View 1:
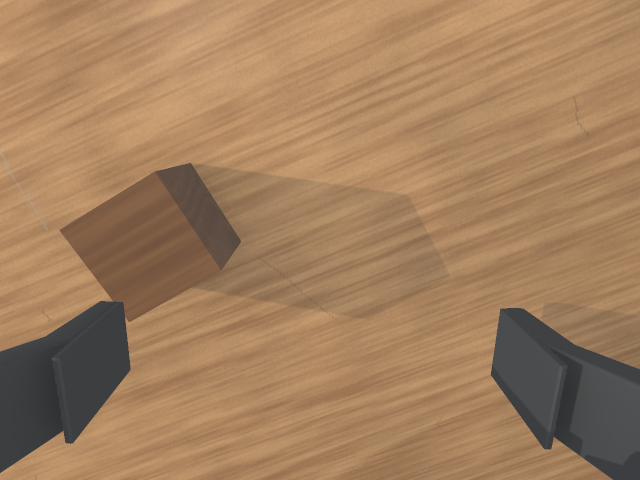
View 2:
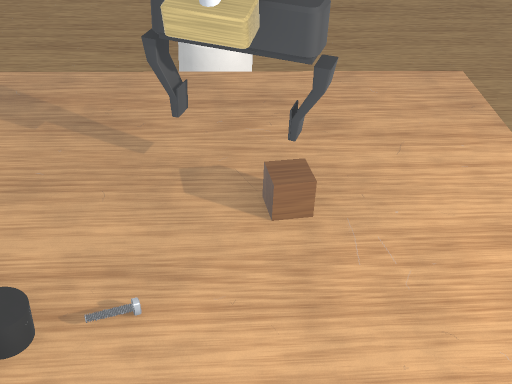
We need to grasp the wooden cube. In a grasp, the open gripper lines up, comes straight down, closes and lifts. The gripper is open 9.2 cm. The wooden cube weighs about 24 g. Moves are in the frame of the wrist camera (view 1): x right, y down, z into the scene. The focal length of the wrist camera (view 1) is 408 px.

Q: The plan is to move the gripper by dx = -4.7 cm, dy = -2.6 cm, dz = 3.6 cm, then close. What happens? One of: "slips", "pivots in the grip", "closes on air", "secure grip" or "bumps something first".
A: secure grip

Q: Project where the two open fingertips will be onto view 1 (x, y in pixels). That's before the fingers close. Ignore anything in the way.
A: [39, 233] and [311, 238]

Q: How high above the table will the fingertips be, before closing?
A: 1.6 cm

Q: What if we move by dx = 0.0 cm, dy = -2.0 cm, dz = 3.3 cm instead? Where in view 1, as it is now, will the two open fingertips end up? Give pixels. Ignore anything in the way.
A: [174, 252] and [452, 257]

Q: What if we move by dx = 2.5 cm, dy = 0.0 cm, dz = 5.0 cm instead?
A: [258, 304] and [504, 308]

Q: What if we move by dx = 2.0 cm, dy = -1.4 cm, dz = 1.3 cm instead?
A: [222, 276] and [547, 282]

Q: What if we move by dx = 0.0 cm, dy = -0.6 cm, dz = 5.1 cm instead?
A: [192, 288] and [436, 293]
